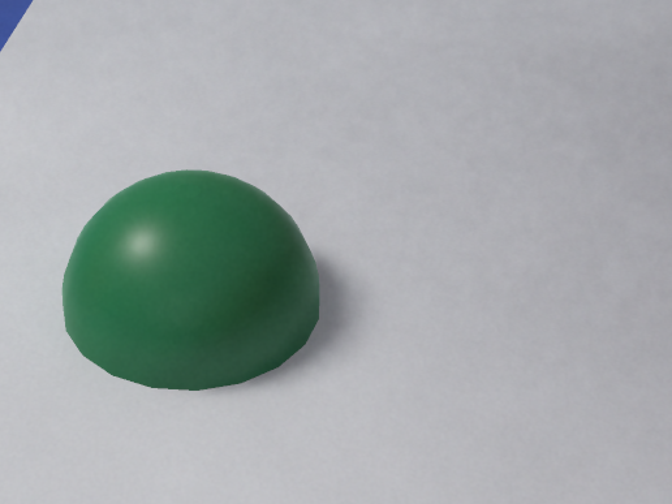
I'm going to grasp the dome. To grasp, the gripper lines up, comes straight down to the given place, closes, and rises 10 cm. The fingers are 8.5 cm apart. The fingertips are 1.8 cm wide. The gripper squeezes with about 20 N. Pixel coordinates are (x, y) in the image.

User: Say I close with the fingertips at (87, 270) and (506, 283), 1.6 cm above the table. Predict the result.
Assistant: A finger hits the dome on the way in.
